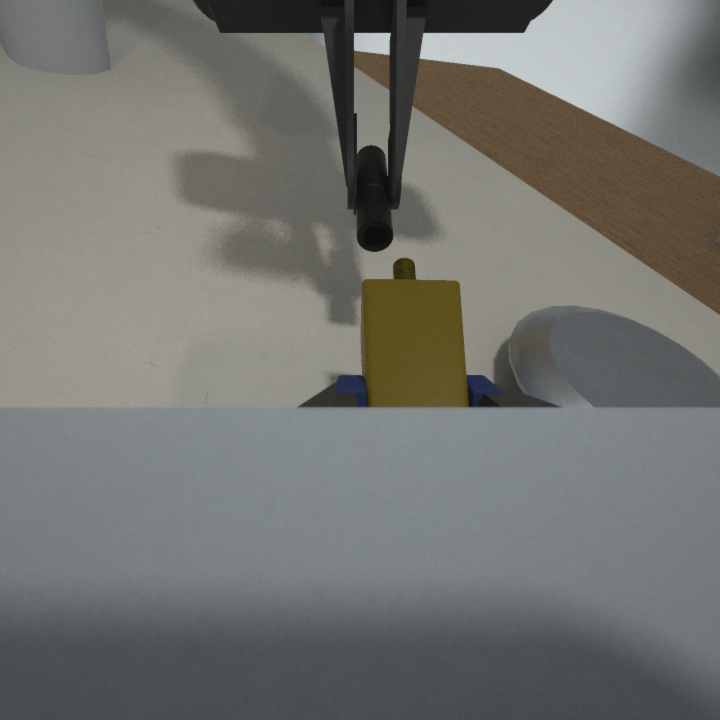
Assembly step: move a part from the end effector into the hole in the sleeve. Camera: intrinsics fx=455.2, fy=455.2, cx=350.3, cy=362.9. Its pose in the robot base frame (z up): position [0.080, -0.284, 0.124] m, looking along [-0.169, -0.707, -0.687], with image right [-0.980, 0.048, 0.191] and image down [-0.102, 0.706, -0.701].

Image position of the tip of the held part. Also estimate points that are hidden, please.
(403, 265)
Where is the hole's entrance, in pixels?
(375, 236)
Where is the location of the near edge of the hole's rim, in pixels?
(373, 226)
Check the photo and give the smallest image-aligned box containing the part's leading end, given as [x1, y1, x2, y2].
[393, 257, 414, 273]
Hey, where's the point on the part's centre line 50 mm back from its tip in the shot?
(410, 382)
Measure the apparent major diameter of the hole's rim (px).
24 px
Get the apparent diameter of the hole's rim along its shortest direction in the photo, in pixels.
20 px
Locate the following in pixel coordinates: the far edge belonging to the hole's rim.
(376, 246)
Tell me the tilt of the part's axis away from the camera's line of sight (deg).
43°
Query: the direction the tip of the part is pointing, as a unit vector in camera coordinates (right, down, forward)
[0.03, -0.82, 0.58]
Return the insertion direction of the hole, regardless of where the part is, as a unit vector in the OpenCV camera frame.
[0.00, -0.77, 0.63]
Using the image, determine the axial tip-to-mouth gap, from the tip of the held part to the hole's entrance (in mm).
6.5 mm
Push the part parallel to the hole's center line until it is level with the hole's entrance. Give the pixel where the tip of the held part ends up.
(402, 254)
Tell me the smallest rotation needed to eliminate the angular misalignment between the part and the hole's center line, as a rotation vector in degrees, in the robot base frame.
[4, 0, 1]
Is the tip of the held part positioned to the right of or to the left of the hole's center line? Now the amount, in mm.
right, 9.3 mm
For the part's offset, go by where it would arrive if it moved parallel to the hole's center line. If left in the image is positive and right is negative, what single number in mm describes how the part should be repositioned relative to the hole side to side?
+9.3 mm
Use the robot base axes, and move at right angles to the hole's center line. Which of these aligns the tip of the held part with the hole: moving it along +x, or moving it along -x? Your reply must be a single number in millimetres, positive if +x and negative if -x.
11.7
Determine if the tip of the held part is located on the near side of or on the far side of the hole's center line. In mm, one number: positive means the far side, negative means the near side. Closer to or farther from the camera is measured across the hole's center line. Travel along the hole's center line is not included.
8.8
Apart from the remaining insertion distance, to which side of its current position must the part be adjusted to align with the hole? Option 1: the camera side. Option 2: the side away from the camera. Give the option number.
1
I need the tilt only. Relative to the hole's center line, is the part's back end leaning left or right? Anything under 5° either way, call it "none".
none
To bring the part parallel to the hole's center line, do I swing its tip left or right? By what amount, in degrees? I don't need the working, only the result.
left, 2°
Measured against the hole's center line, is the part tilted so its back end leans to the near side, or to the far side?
far side
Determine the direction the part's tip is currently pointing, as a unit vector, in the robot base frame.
[-0.04, -0.98, 0.18]
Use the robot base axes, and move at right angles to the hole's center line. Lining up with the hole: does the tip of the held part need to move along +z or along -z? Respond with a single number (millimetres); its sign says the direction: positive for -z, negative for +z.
-5.3
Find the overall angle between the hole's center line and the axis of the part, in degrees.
4°
